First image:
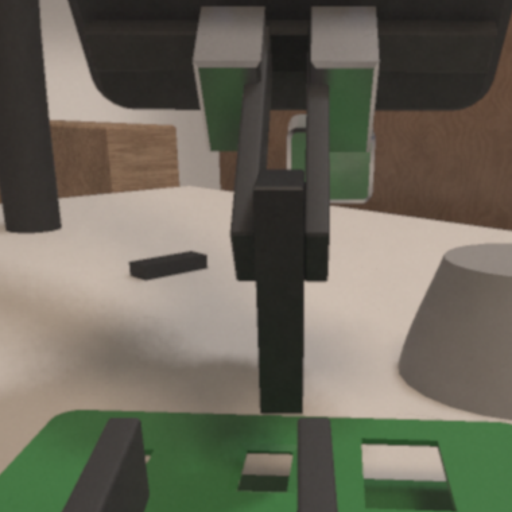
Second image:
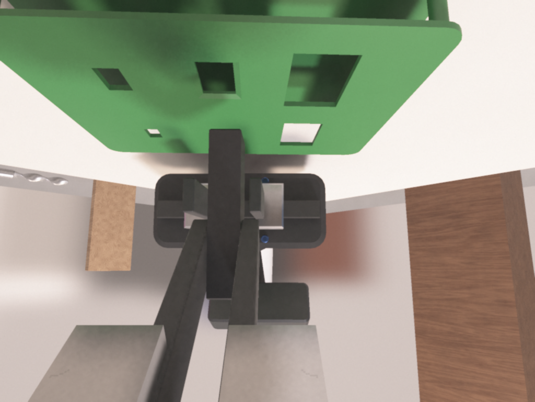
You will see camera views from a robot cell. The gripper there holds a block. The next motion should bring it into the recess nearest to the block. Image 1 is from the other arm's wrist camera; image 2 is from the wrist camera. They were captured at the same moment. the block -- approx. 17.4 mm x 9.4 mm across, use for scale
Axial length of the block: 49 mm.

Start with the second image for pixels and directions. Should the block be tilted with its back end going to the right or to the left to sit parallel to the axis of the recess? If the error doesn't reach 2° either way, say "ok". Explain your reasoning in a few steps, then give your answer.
Tip at (228, 136)
30 mm back along its center line: (227, 231)
If it were straight, that would be at (226, 231)
The difference has a component of 1.0 px to the right
At about 3.29 px/mm, that's 1.0 / 3.29 = 0.3 mm
Its back end leans asin(0.3 / 30) = 1° that way, so its tip points to the left
So: ok
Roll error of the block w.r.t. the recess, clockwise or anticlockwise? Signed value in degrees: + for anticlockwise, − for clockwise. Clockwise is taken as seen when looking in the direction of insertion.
2
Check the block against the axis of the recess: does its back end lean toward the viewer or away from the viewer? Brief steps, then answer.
If it were straight, the block would be seen about 69° from end-on
It's seen about 75° from end-on
Its back end leans 75 - 69 = 6° away from the viewer, so its tip points toward the viewer
So: away
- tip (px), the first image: (283, 395)
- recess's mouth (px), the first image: (266, 466)
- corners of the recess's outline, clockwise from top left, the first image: (247, 446), (293, 448), (287, 488), (236, 487)
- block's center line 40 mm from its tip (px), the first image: (280, 223)
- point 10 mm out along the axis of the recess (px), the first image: (265, 429)
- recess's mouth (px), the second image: (216, 82)
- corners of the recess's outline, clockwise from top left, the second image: (193, 64), (232, 65), (236, 96), (203, 95)
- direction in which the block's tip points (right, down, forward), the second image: [0.00, -1.00, 0.08]
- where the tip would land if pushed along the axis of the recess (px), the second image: (229, 81)
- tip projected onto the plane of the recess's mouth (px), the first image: (283, 466)
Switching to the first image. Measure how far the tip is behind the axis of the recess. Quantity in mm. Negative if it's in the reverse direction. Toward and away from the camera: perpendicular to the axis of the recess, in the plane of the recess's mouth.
-0.2
